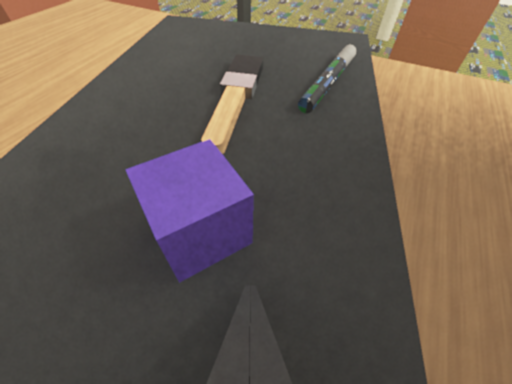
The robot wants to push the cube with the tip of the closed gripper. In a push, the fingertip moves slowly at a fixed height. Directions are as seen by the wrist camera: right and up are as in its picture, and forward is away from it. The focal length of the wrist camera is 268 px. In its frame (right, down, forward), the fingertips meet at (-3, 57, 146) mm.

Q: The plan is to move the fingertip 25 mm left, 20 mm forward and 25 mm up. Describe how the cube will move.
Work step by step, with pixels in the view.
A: The push goes from (250, 296) to (210, 243).
In the view, it goes mostly up.
The center of mass is at (194, 209). Projected to the push's height, it's at (199, 227).
The push's line passes through the center of mass.
Pushing up, through the center of mass, slides it with almost no turn.
Answer: It slides along with almost no turn.
